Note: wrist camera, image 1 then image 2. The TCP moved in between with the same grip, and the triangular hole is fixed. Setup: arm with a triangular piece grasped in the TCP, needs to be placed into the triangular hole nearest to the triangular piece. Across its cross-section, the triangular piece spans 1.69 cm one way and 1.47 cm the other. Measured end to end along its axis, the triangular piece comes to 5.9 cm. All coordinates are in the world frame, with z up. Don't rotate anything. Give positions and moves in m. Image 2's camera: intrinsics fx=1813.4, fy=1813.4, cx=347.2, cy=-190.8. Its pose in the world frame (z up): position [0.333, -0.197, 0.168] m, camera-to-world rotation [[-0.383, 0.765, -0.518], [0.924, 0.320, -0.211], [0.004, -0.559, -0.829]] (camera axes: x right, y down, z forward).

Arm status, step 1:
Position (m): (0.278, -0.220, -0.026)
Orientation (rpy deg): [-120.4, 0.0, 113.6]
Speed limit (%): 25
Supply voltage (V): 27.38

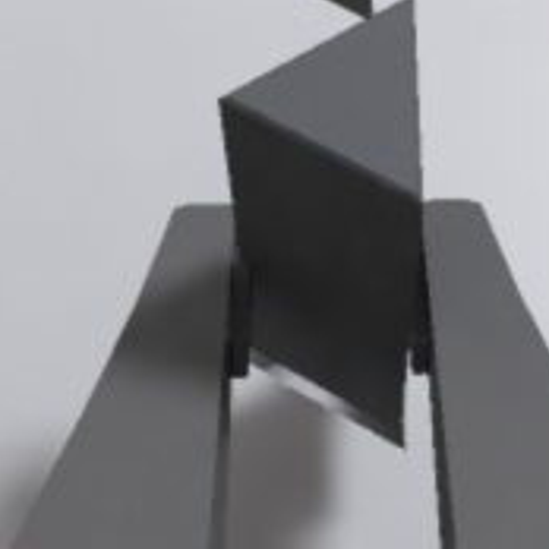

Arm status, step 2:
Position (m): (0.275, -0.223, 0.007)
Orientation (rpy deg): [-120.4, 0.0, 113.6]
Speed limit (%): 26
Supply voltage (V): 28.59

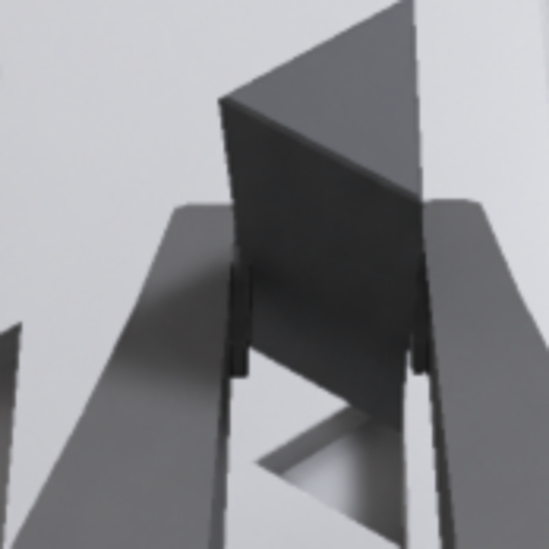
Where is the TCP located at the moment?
(0.275, -0.223, 0.007)
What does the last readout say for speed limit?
26%
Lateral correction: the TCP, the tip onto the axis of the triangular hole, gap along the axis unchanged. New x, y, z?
(0.275, -0.222, 0.007)
